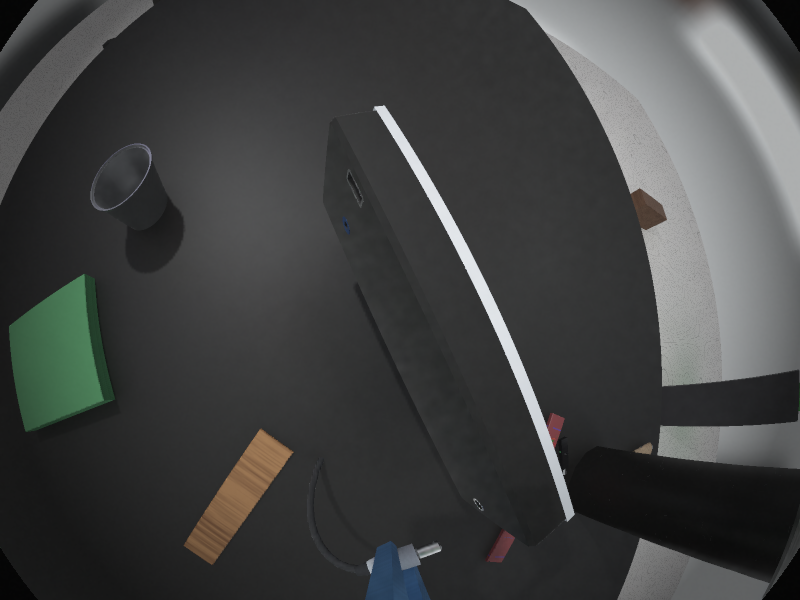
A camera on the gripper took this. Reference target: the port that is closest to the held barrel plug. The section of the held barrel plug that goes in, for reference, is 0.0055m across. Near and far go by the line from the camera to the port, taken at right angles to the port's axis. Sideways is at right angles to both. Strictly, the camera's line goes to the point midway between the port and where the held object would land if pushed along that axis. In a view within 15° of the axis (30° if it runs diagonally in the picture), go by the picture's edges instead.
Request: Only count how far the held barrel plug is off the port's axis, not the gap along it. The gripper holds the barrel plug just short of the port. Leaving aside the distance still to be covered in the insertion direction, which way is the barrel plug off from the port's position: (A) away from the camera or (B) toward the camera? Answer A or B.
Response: B
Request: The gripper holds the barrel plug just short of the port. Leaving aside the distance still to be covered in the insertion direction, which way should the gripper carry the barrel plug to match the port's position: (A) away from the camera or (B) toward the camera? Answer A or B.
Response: A
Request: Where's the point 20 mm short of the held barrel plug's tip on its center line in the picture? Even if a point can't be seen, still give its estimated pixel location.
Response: (396, 560)
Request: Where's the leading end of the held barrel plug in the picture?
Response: (440, 545)
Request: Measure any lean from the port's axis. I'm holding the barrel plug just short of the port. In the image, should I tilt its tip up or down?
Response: Up
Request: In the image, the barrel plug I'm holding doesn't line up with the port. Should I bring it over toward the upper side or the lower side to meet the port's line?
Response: upper
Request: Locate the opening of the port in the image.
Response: (478, 504)
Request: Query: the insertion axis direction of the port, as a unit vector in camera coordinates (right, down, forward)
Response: [0.87, -0.37, 0.33]
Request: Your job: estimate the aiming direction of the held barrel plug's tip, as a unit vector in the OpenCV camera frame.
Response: [0.94, -0.26, 0.22]
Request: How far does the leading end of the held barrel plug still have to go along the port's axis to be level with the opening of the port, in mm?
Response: 26 mm
